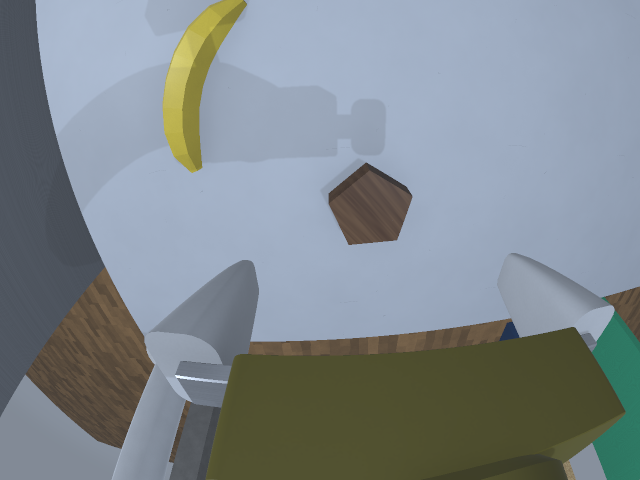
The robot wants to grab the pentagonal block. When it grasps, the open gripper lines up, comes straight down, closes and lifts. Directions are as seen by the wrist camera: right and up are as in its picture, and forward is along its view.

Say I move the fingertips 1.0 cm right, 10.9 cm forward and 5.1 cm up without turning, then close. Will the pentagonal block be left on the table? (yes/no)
no

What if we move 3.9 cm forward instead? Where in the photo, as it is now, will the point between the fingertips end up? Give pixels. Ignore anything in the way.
(371, 266)

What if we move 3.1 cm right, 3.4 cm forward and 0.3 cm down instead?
(431, 272)

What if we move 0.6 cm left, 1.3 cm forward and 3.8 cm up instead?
(368, 184)

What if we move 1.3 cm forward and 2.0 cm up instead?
(382, 225)

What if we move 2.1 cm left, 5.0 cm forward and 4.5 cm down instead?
(330, 343)

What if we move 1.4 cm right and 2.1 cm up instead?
(421, 223)

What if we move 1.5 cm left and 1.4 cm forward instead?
(347, 272)

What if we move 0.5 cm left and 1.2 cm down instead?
(374, 305)
